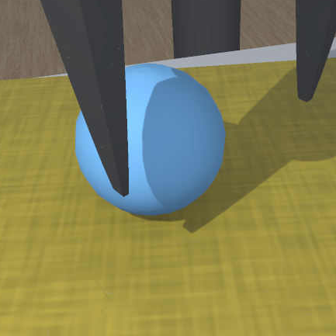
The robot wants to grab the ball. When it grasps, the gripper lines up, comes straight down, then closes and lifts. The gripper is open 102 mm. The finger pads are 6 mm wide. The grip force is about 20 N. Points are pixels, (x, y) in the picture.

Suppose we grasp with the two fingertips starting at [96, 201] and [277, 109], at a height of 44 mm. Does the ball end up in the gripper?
No
